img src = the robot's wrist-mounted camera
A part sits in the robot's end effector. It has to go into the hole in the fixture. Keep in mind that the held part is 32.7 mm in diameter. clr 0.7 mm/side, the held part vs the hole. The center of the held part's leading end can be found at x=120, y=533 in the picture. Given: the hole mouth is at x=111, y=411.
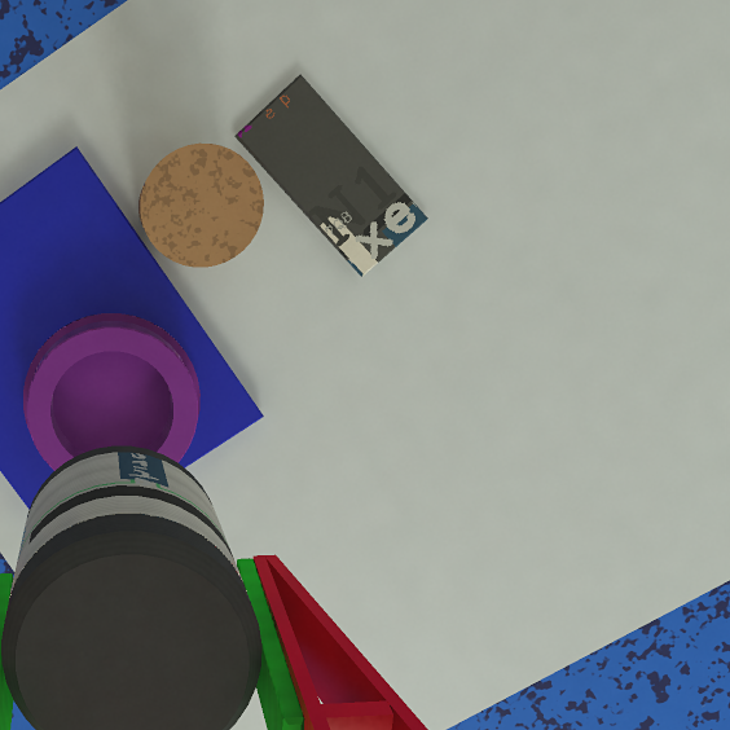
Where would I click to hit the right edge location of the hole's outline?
x=173, y=407
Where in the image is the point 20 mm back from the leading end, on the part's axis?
x=126, y=595
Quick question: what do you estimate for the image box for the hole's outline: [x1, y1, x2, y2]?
[50, 351, 173, 470]
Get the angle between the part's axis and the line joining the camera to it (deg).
26°
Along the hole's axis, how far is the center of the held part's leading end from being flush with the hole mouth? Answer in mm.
75 mm
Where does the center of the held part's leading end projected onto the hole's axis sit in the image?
x=121, y=535
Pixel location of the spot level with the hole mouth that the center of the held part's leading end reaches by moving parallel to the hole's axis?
x=111, y=409
